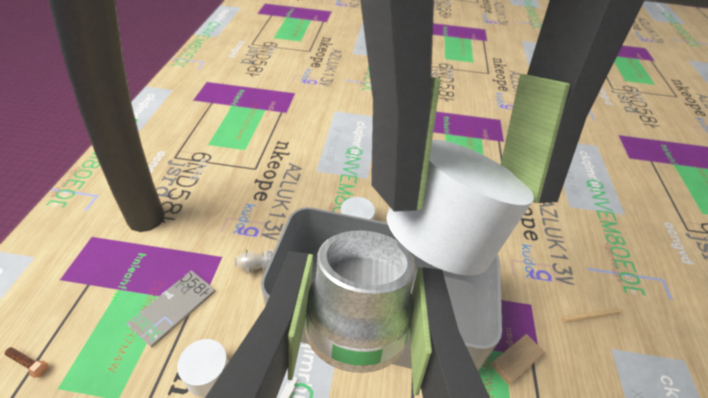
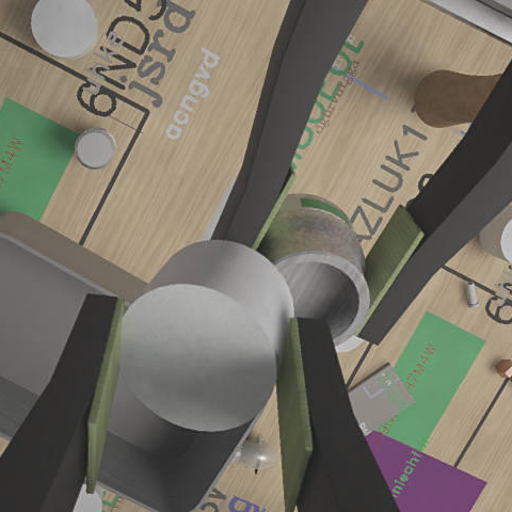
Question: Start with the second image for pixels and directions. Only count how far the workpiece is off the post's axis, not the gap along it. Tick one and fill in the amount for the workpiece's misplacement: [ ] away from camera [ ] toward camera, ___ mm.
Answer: Toward camera, 7.2 mm
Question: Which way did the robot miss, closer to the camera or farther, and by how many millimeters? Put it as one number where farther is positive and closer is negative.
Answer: -7.2 mm
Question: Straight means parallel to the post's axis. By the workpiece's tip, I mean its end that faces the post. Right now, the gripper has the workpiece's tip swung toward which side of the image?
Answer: Right
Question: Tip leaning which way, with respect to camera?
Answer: Away from the camera.
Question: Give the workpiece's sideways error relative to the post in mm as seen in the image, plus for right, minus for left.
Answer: -24.3 mm
